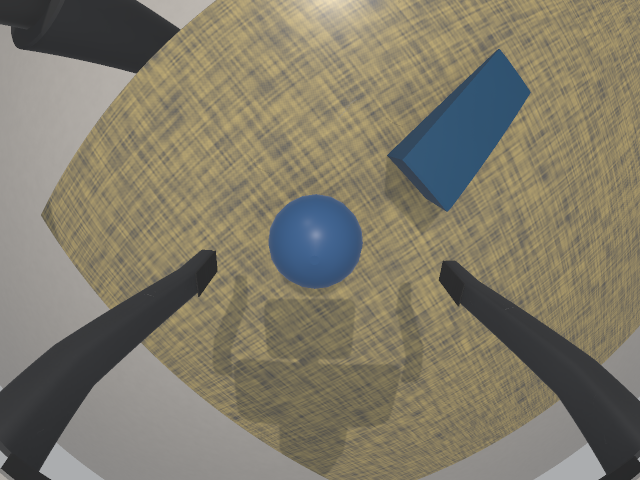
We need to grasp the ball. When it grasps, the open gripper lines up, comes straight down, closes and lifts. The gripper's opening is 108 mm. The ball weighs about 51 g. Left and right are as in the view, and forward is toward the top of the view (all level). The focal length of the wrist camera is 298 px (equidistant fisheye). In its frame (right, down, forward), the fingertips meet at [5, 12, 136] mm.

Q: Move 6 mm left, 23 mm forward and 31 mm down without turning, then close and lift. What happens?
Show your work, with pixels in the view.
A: Open fingertips: [220, 199] and [415, 208]
Their height above the table: 35 mm
Way in: clear.
The fingers overlap it by 11 mm from their tips.
They meet a corner or a slope.
That's too steep for friction to hold.
Answer: It slips out as the fingers close.

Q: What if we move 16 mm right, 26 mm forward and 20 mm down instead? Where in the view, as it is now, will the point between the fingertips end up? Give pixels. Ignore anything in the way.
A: [362, 203]
